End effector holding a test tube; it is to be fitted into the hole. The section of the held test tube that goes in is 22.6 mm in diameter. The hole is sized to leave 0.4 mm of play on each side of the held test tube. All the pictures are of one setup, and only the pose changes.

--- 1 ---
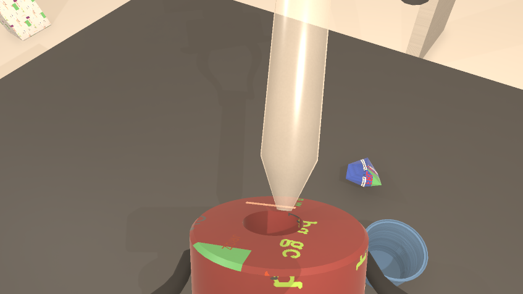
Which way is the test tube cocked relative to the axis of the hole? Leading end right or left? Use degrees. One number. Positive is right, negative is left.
-4
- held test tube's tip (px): x=284, y=209
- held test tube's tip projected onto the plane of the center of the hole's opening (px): x=284, y=218
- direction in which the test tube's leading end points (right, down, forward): [-0.10, 0.99, -0.08]

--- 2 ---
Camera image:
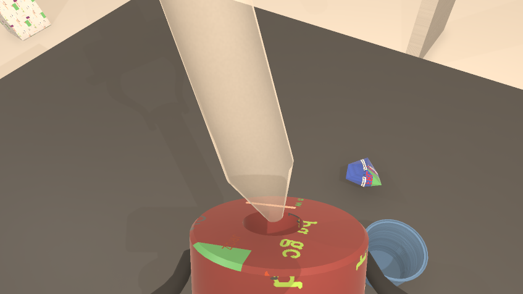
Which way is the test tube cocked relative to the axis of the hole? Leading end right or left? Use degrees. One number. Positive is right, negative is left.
15
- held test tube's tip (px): x=275, y=216
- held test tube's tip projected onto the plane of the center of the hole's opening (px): x=274, y=231
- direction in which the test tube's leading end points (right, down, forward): [0.27, 0.87, 0.41]

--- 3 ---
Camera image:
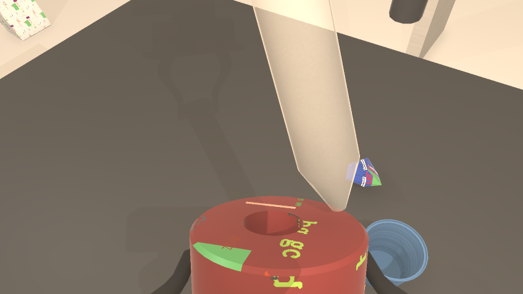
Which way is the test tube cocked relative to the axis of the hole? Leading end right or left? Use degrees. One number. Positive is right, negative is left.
15
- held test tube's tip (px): x=338, y=207
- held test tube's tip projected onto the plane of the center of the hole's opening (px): x=337, y=219
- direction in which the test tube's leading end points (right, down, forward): [0.29, 0.88, 0.37]

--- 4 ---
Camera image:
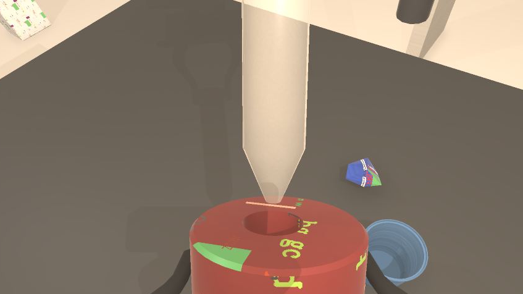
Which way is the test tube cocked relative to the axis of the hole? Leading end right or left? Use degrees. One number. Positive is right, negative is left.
0
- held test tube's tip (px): x=273, y=200
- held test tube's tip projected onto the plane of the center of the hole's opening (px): x=272, y=222
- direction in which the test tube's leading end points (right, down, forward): [0.00, 0.98, 0.20]

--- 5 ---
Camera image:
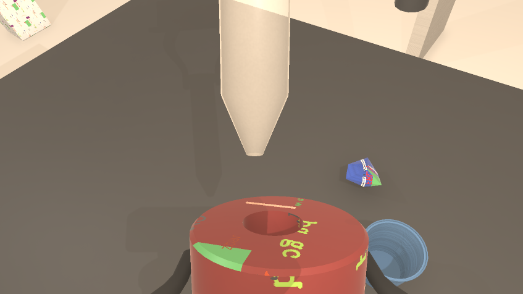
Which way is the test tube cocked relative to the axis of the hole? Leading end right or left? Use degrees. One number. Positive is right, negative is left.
0
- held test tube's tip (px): x=254, y=154
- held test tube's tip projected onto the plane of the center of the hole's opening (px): x=254, y=227
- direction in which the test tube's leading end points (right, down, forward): [0.00, 0.98, 0.20]

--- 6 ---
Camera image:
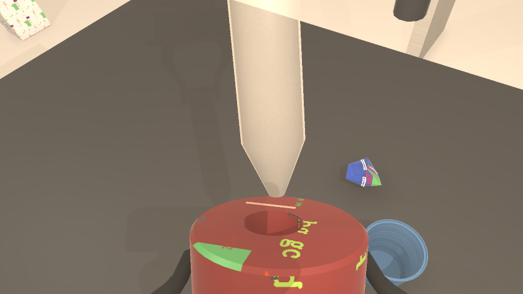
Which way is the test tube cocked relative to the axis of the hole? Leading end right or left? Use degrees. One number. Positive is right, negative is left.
5
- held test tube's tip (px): x=276, y=194
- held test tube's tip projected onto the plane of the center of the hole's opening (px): x=276, y=223
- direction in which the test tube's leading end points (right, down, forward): [0.08, 0.97, 0.25]

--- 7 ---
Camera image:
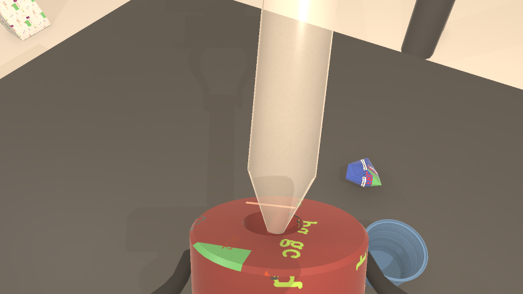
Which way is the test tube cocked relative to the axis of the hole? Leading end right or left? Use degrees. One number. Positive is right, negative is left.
-5
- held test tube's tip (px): x=275, y=230
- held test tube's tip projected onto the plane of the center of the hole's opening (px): x=275, y=237
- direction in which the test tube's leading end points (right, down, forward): [-0.09, 0.99, 0.14]

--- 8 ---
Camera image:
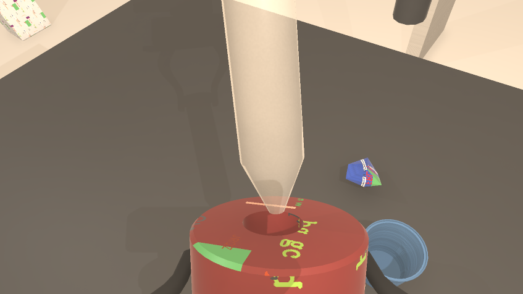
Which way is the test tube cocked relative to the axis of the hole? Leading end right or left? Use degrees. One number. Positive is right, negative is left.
5
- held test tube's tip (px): x=276, y=210
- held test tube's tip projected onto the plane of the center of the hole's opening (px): x=276, y=224
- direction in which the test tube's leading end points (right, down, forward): [0.10, 0.96, 0.27]
